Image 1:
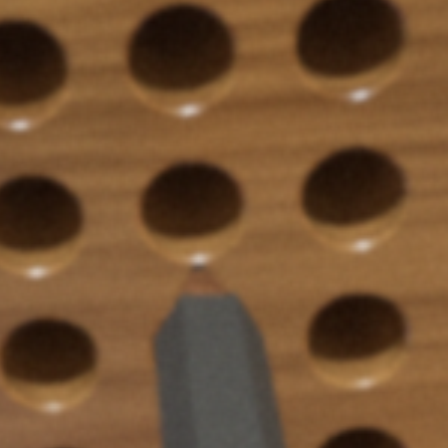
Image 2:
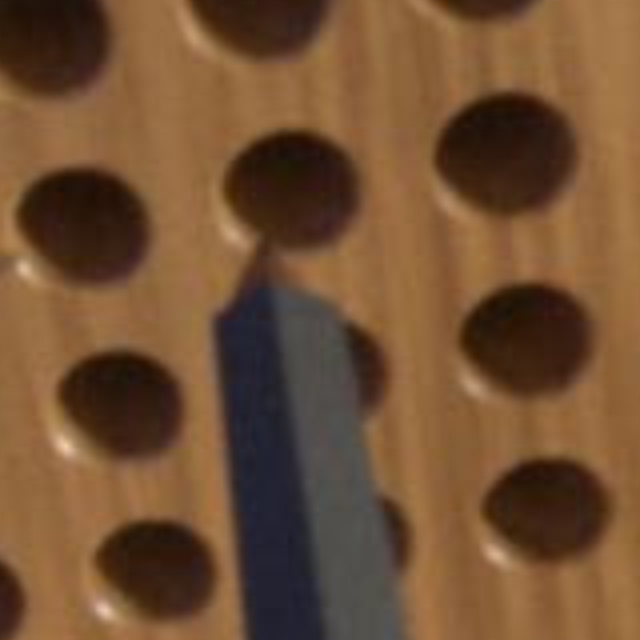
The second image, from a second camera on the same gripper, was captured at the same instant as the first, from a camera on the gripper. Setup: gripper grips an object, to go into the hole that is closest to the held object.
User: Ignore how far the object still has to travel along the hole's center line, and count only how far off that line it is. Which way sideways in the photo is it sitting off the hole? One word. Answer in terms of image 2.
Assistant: left
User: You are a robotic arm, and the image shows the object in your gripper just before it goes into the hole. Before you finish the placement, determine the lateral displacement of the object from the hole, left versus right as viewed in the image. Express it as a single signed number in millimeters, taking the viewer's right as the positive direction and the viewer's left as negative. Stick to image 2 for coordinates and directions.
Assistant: -2.7 mm
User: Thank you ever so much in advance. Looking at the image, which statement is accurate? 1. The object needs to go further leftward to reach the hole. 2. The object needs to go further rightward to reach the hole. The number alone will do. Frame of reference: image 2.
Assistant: 2
